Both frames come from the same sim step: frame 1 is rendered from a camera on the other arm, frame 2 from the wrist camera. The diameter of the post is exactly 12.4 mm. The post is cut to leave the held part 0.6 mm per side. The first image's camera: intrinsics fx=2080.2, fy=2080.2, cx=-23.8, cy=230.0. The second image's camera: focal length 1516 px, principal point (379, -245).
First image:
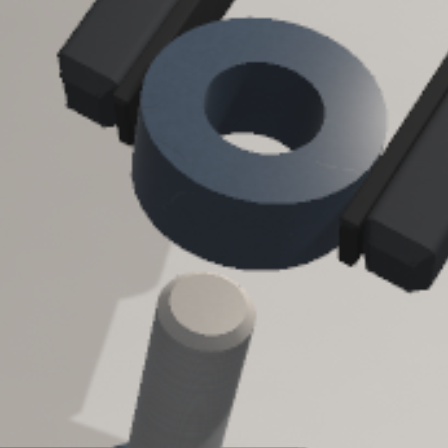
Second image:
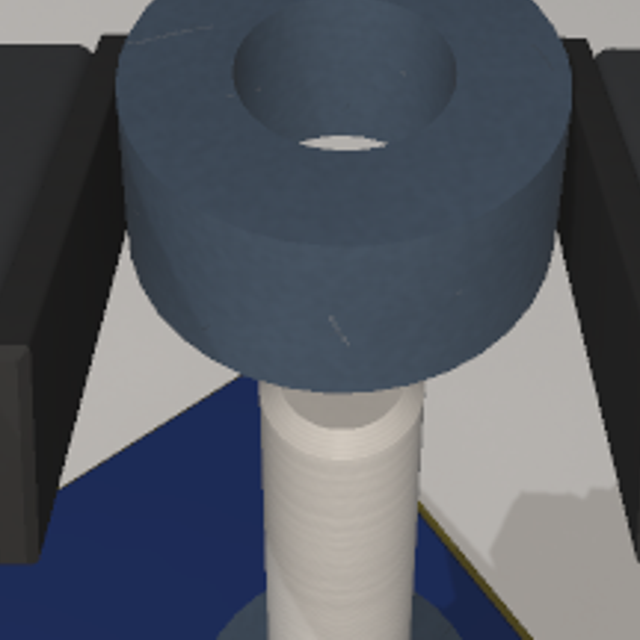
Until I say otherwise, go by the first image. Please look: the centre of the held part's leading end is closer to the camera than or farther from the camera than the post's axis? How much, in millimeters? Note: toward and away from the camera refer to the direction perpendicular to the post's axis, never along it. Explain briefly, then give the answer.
The first image: leading end at (248, 177), post at (208, 304)
The second image: leading end at (342, 211), post at (342, 371)
Let g be the gap along the axis, d the offset away from the first image's camera, and s the offset to the right in the first image
s ≈ 1.2 mm
In the first image it looks 15.5 mm out along the axis: 0.62 g + 0.79 d = 15.5
In the second image it looks 9.7 mm out along the axis: 0.58 g - 0.77 d - 0.28 s = 9.7
Solving: g = 21.2 mm, d = 3.0 mm
Final answer: 3.0 mm farther
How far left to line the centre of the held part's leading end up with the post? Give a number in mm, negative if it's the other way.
1.2
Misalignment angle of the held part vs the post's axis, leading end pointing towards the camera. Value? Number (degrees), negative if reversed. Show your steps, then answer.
Leading end at (248, 177)
10 mm back along its center line: (261, 121)
If it were straight, that would be at (262, 120)
The difference has a component of 1.9 px closer to the camera
At about 6.43 px/mm, that's 1.9 / 6.43 = 0.3 mm
Its rear end leans asin(0.3 / 10) = 2° that way, so its leading end points farther from the camera
Final answer: -2
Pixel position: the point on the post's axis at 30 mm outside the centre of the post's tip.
(246, 144)
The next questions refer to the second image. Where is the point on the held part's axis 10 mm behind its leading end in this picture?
(344, 98)
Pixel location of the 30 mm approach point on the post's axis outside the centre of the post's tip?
(345, 81)
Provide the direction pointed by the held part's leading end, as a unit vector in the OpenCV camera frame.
[-0.03, 0.86, 0.51]
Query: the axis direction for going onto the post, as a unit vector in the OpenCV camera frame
[-0.02, 0.84, 0.54]
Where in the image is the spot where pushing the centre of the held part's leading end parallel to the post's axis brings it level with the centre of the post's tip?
(340, 409)
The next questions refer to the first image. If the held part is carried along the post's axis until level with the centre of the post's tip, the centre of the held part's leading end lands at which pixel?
(221, 288)
